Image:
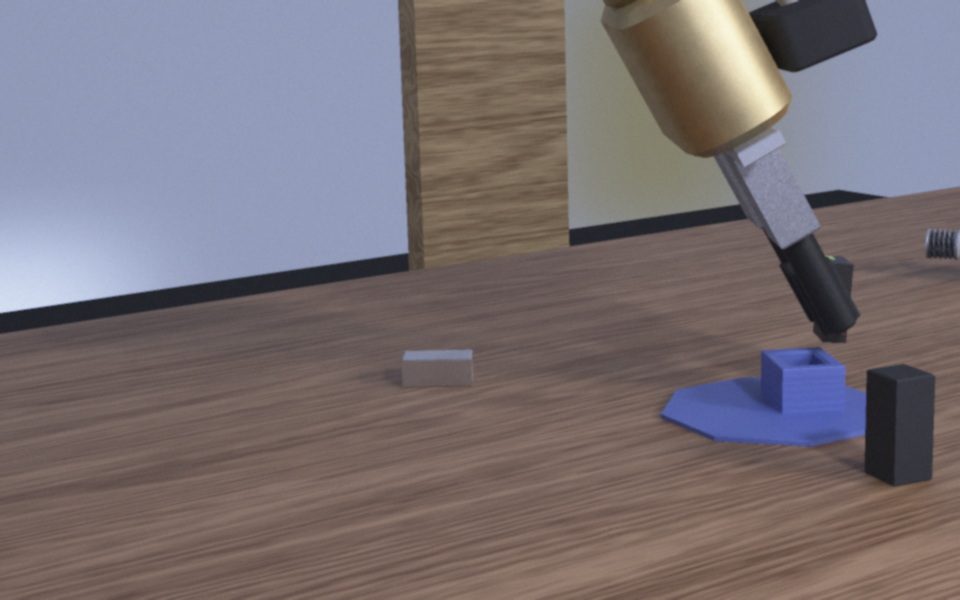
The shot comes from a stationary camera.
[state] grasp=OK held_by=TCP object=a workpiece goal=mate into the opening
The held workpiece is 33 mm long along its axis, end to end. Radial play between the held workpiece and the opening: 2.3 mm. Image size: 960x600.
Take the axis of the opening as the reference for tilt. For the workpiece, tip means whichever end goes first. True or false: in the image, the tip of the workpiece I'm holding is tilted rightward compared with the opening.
False

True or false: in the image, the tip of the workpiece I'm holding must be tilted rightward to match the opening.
True

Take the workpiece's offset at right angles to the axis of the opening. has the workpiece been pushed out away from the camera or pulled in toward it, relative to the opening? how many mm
pushed out away from the camera, 17.6 mm

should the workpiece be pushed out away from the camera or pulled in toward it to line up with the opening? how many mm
pulled in toward the camera, 17.6 mm

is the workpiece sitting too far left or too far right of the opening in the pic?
too far right

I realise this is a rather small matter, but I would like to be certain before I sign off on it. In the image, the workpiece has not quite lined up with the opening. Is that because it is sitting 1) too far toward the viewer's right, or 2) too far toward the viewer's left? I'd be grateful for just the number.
1

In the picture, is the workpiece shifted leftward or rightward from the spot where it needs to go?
It's shifted rightward.
